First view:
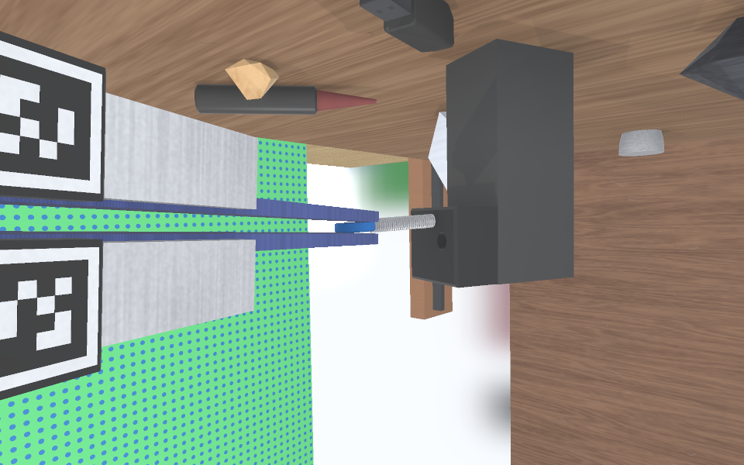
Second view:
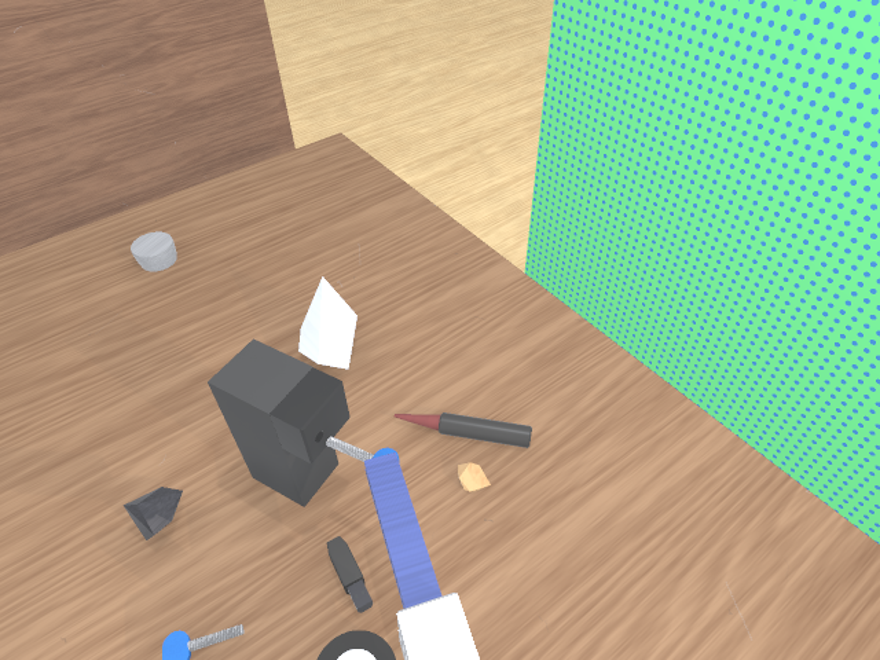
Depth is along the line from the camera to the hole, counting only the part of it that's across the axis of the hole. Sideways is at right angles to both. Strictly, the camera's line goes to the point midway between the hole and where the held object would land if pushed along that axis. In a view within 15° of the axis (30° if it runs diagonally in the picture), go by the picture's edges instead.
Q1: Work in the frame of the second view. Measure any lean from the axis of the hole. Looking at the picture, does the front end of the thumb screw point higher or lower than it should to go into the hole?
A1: lower

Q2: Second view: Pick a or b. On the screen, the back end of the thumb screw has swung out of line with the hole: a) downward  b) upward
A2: b

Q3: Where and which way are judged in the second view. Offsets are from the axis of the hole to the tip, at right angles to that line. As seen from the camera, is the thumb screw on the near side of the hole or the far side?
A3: far

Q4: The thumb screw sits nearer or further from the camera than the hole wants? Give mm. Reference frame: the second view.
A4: Further, 8.3 mm.

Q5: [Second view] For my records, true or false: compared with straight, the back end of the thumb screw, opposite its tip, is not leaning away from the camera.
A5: True

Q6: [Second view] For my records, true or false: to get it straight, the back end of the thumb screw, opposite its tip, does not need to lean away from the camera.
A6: False
